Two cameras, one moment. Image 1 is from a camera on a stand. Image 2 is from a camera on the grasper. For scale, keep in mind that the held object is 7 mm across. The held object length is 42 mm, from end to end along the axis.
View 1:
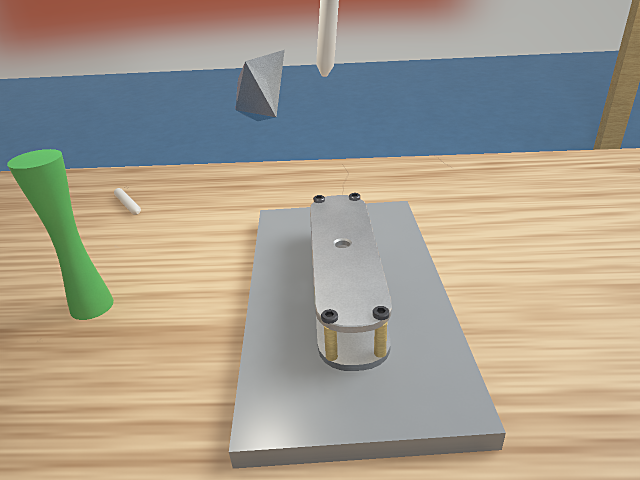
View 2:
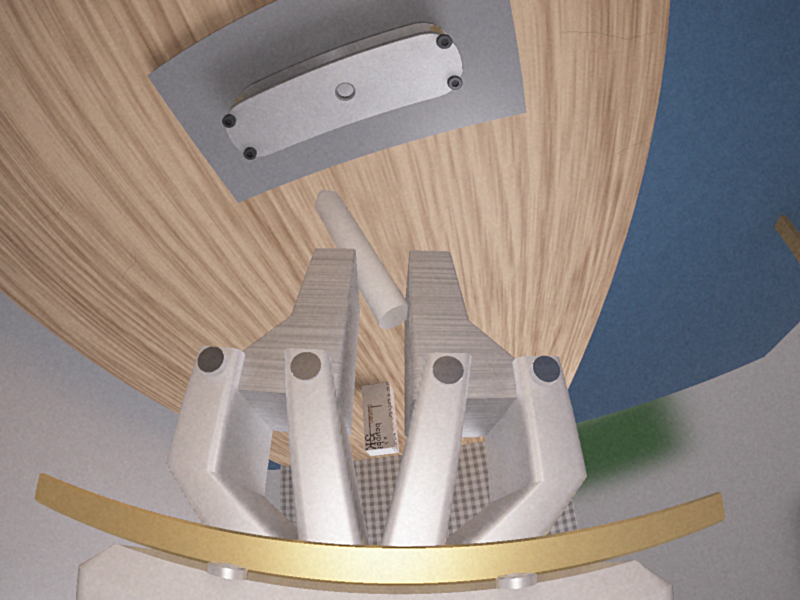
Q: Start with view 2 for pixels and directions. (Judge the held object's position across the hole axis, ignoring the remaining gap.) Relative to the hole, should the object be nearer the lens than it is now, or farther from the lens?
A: Farther
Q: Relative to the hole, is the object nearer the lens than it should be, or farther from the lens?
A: Nearer
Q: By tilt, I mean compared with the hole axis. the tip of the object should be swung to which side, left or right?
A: right
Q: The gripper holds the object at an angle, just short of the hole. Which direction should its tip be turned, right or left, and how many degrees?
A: Right, 22 degrees
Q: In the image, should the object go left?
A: No
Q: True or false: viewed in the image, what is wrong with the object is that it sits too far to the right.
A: False
